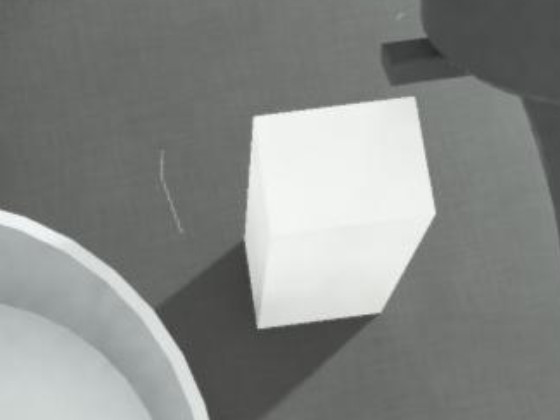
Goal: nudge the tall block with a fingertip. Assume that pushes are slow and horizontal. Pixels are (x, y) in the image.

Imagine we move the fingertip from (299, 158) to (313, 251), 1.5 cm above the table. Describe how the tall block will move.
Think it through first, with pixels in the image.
In the image, it goes mostly down.
The center of mass is at (325, 227). Projected to the push's height, it's at (315, 263).
The push's line passes through the center of mass.
Pushing down, through the center of mass, slides it with almost no turn.
Answer: It slides along with almost no turn.
